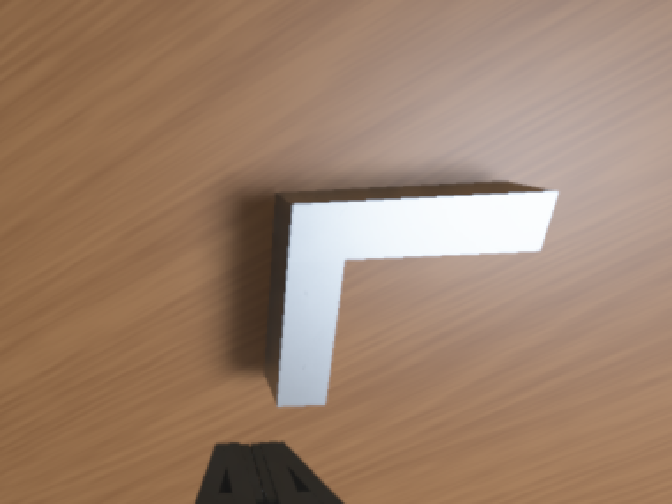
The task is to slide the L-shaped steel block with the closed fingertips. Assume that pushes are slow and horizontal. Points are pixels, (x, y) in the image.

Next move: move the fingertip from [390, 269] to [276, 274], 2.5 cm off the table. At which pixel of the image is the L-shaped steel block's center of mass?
[356, 265]

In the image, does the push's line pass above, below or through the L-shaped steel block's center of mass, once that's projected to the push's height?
Through it

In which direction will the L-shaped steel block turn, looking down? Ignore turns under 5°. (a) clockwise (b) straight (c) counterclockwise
b
